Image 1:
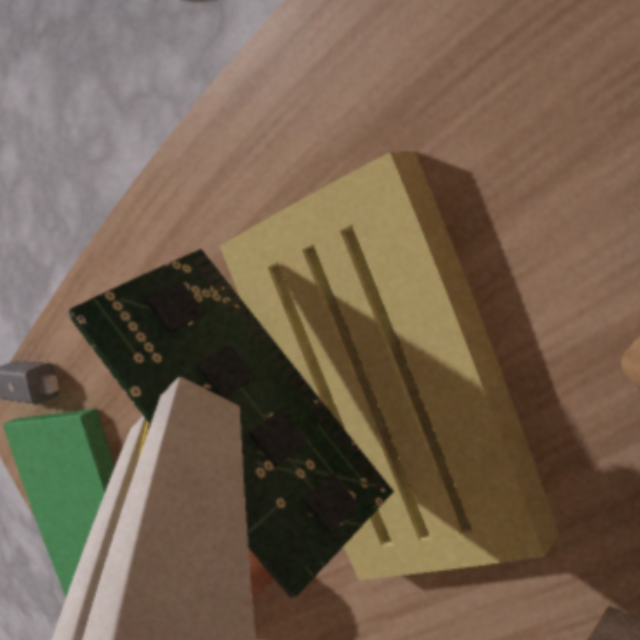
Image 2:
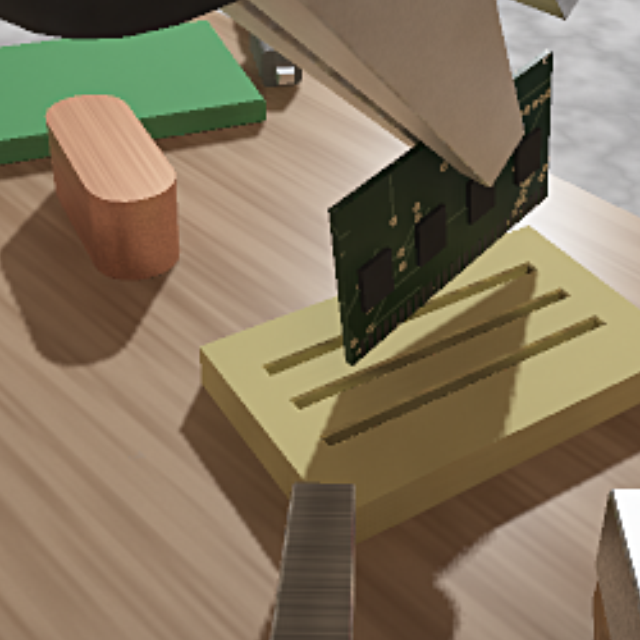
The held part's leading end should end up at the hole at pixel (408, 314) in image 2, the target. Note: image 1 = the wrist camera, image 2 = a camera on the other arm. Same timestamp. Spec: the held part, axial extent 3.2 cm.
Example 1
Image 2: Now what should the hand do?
Tilt the held part's rear end 7° right and 3° farther from the camera, pivoting on its leading end. Turn it 16° clockwise, as seen from its rear end. Move the held part 7.3 mm left and 5.9 mm closer to the camera. Then push it straight in.
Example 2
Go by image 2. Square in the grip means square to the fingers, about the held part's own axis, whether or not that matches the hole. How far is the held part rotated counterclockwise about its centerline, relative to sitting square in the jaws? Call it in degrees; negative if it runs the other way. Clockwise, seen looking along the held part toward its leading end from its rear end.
0
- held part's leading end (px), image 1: [294, 370]
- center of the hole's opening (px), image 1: [331, 408]
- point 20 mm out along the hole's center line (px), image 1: [263, 446]
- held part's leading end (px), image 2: [454, 274]
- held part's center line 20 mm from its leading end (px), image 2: [451, 182]
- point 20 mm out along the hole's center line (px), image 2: [417, 222]
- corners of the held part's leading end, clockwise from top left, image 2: [348, 360], [537, 197], [544, 200], [356, 364]
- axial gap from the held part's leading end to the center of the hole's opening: 5.6 mm
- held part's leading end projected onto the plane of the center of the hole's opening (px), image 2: [451, 298]
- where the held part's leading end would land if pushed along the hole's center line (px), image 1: [313, 361]
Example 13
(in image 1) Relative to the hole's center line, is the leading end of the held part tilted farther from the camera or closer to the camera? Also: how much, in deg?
closer, 3°
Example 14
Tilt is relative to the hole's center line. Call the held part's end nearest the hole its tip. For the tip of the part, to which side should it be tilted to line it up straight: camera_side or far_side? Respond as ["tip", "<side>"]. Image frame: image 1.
["tip", "far_side"]
